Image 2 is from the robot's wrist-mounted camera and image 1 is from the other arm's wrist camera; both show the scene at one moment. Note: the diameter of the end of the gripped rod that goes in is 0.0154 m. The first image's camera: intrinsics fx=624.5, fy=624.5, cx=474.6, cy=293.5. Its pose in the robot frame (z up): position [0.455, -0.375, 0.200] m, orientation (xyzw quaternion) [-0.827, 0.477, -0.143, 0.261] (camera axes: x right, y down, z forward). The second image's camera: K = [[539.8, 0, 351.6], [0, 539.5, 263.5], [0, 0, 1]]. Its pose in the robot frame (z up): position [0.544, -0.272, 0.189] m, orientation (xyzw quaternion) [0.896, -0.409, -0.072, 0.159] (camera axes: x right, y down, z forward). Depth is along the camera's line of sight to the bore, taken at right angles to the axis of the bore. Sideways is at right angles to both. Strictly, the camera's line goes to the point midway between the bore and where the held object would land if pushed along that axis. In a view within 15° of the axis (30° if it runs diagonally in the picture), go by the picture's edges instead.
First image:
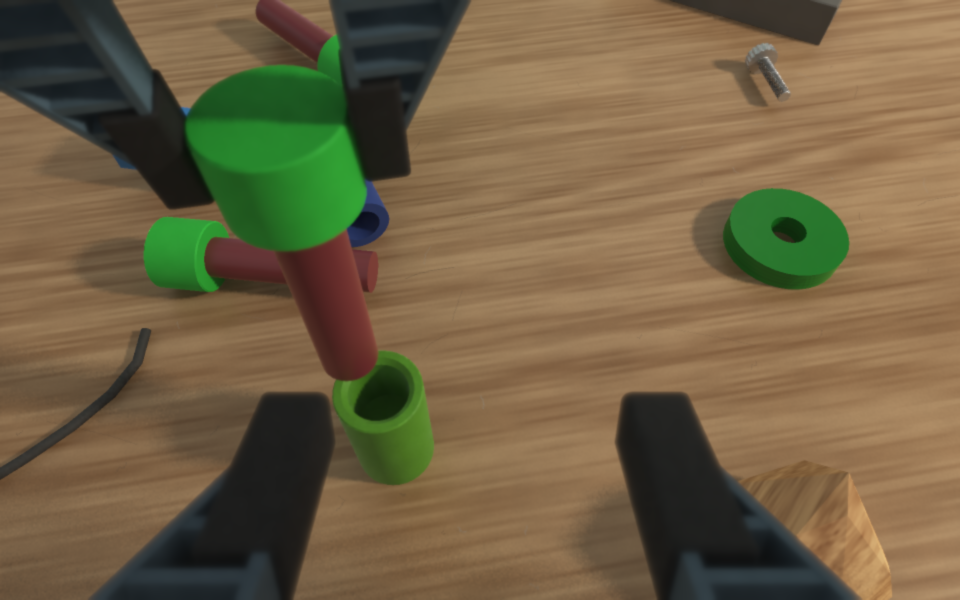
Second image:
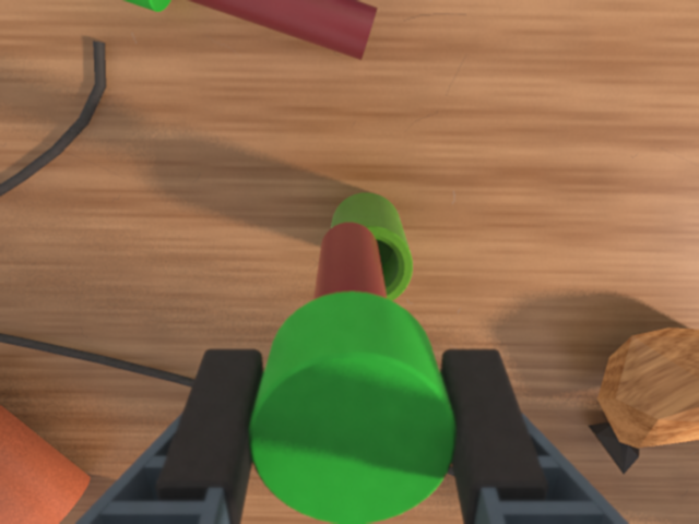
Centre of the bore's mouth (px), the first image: (377, 389)
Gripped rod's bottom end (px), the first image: (349, 355)
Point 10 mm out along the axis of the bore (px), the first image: (372, 372)
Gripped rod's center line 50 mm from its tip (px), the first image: (309, 236)
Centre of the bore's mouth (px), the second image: (369, 268)
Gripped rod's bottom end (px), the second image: (349, 249)
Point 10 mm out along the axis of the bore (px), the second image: (370, 281)
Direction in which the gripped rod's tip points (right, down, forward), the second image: [-0.01, -0.34, 0.94]
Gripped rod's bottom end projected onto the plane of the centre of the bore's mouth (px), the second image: (349, 241)
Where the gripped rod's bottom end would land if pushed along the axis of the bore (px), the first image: (354, 367)

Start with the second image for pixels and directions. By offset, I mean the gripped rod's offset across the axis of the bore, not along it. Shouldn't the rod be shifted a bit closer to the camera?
No

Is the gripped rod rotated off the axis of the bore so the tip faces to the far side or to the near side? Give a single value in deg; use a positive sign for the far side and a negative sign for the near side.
0

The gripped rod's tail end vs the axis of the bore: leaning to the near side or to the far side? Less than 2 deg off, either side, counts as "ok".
ok

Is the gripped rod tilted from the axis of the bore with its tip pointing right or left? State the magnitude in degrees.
Left, 1 deg

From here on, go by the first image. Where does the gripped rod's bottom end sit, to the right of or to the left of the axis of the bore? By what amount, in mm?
Left, 4 mm
